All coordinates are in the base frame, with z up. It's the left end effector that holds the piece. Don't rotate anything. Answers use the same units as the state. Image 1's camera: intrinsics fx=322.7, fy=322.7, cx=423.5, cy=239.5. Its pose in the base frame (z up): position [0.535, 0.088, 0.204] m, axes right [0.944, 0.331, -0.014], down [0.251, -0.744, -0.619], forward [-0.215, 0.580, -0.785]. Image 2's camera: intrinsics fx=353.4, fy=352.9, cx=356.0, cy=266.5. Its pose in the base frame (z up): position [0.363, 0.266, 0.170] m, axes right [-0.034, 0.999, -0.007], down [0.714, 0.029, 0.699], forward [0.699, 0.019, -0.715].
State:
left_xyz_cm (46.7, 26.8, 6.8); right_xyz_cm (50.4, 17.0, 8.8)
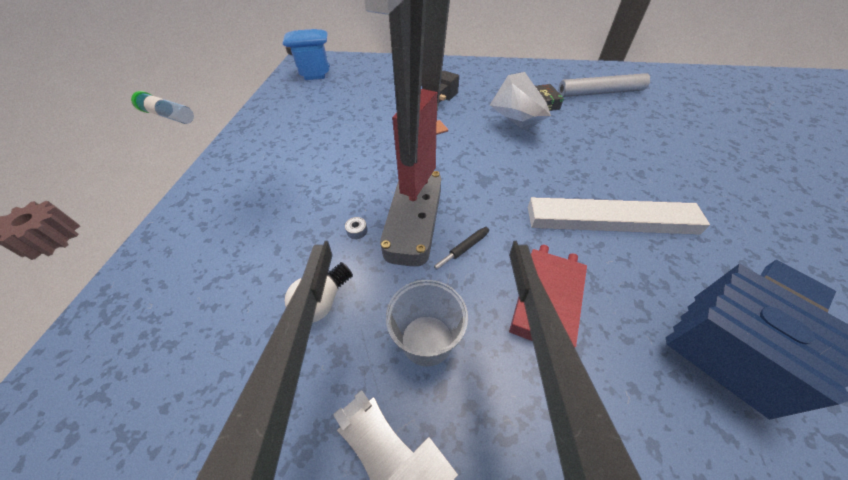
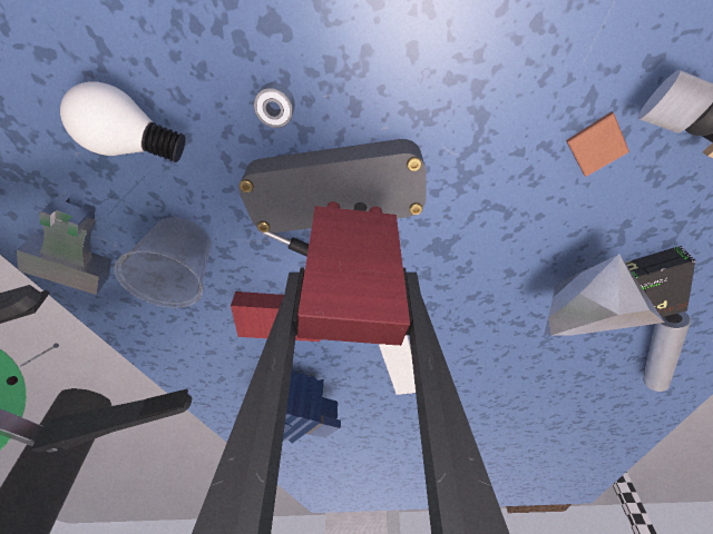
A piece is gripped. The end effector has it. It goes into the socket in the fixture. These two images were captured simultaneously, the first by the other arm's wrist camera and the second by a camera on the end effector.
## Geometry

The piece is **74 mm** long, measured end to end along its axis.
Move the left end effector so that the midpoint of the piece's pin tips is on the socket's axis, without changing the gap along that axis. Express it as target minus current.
(0.7, -0.7, 0.0)
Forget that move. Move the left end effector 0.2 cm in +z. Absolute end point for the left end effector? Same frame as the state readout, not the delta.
(46.7, 26.8, 7.0)
